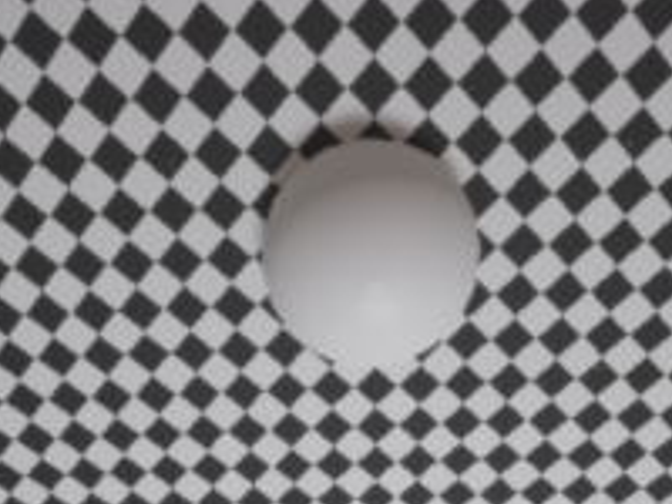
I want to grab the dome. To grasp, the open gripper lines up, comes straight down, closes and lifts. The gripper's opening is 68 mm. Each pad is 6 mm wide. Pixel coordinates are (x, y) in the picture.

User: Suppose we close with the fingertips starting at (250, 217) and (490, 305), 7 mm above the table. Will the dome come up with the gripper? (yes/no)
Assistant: yes
